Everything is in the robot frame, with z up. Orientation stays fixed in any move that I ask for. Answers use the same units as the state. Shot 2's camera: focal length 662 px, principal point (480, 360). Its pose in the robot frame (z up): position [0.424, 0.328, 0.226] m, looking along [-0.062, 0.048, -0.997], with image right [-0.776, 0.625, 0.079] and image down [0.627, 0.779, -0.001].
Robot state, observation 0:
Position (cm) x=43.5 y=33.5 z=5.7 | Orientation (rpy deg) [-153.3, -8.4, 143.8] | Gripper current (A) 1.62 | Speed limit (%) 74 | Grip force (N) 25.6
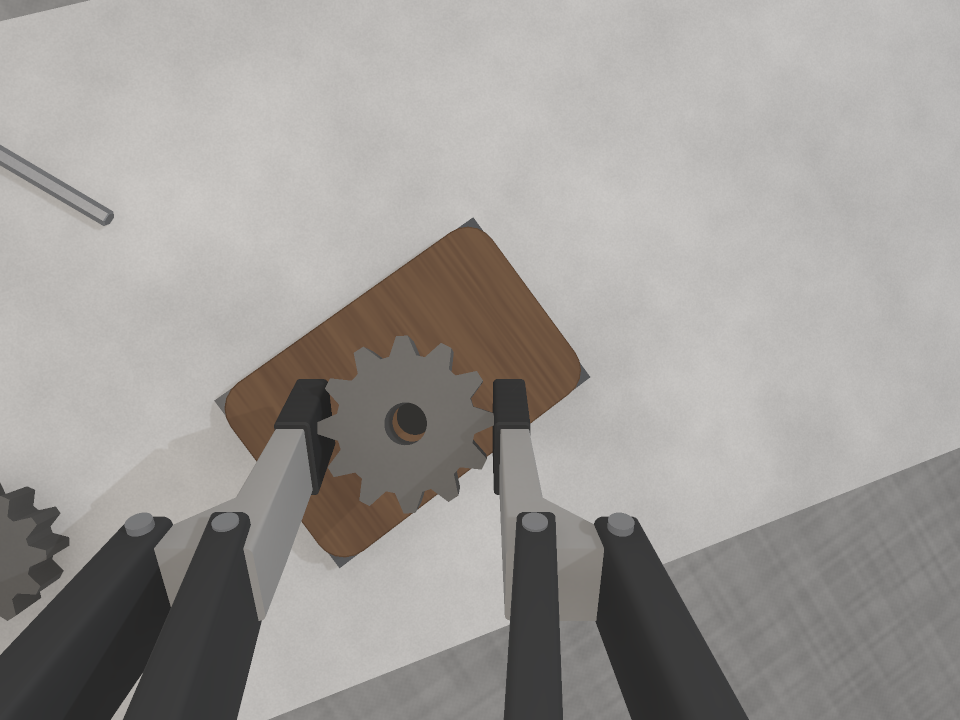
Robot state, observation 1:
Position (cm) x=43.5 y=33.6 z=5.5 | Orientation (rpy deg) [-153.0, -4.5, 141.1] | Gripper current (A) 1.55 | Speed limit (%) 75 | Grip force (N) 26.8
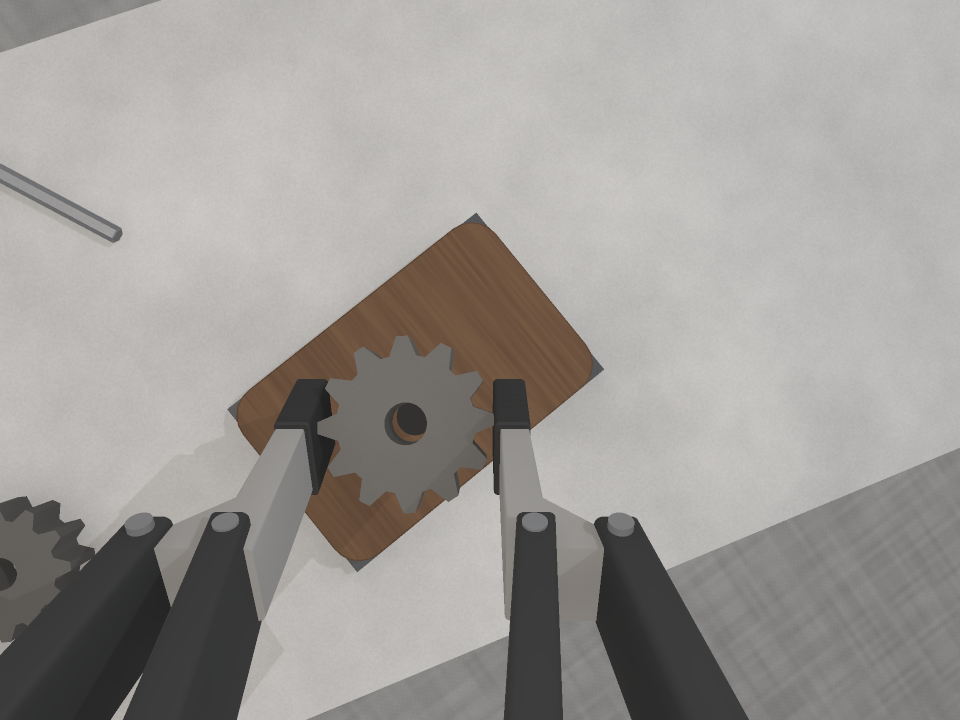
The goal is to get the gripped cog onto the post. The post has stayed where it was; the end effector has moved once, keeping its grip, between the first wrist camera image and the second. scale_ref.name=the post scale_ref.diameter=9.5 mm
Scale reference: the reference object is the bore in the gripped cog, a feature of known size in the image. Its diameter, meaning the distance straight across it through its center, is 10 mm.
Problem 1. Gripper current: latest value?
1.55 A
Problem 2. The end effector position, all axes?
x=43.5 y=33.6 z=5.5
